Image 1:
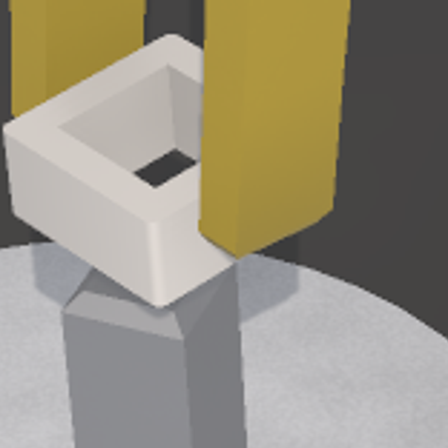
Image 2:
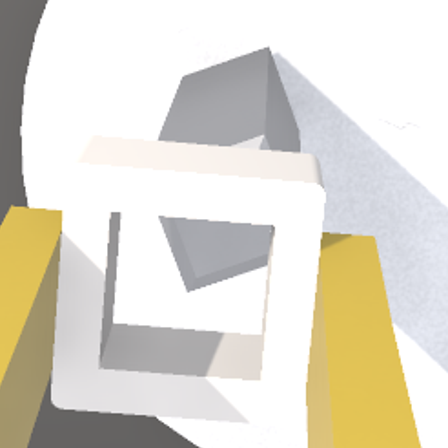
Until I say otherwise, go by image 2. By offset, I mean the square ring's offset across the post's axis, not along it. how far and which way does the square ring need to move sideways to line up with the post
2.7 mm right
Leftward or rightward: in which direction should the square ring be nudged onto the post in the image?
Rightward
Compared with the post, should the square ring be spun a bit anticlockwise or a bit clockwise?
anticlockwise
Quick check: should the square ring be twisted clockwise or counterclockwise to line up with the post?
counterclockwise
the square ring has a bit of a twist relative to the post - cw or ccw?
cw
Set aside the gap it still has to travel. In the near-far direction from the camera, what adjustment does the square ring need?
Move it nearer the camera.
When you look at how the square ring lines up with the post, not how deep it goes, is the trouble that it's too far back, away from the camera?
Yes
